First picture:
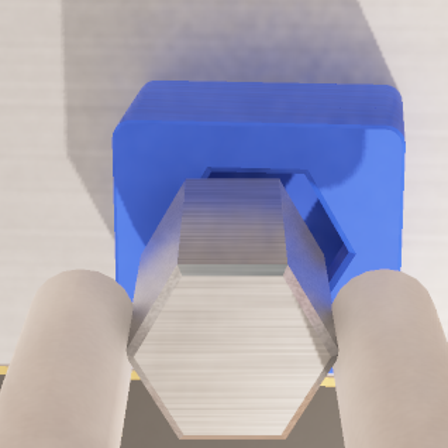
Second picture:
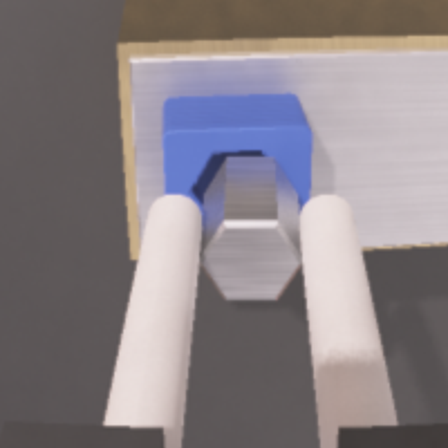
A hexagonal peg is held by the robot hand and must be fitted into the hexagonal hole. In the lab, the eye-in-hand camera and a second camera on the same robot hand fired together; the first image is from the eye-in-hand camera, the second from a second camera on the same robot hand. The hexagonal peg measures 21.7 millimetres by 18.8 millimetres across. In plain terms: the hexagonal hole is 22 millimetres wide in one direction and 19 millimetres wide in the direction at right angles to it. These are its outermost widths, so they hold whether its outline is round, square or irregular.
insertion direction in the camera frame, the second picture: [-0.09, -0.40, 0.91]
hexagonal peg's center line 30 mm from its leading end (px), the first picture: [232, 348]
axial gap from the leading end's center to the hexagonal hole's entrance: 1 mm
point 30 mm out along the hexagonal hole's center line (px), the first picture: [235, 345]
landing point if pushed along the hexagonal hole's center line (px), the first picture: [233, 249]
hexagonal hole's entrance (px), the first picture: [256, 251]

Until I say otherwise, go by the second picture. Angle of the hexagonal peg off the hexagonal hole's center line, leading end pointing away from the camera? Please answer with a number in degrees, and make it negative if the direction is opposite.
1
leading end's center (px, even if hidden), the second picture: [250, 192]

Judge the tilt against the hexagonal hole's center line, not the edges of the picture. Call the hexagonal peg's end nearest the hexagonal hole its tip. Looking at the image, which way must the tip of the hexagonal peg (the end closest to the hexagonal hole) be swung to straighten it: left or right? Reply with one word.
left

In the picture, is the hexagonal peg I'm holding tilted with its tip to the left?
No
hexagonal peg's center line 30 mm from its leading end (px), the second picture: [250, 258]
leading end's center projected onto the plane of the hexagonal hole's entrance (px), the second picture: [250, 190]
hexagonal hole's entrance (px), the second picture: [238, 190]
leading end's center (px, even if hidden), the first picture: [232, 252]

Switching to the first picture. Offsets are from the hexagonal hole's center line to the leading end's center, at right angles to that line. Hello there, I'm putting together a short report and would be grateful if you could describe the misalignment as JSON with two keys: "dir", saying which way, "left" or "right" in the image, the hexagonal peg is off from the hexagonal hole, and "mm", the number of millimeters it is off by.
{"dir": "left", "mm": 3}

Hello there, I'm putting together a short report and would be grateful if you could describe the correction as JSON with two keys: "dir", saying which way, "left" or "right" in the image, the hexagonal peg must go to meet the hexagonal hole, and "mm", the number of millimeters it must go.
{"dir": "right", "mm": 3}
